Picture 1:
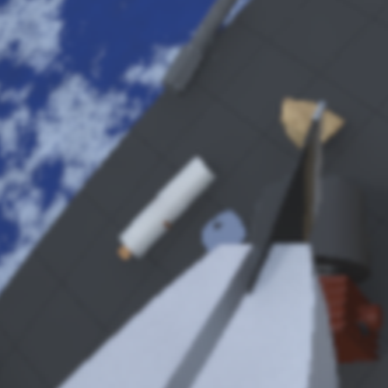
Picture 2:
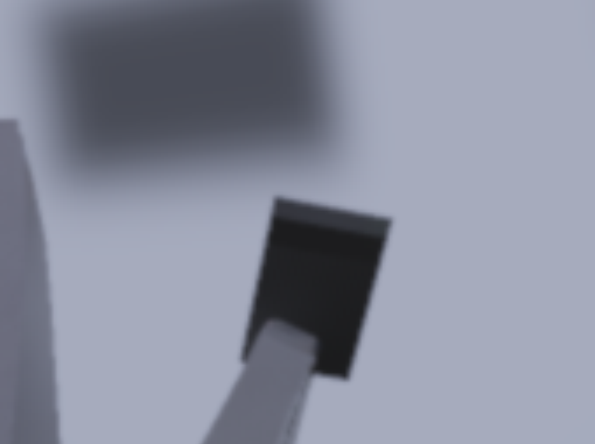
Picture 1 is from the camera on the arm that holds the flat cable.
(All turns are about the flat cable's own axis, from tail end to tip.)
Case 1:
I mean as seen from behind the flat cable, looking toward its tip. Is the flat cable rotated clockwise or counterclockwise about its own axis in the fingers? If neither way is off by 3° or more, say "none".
clockwise
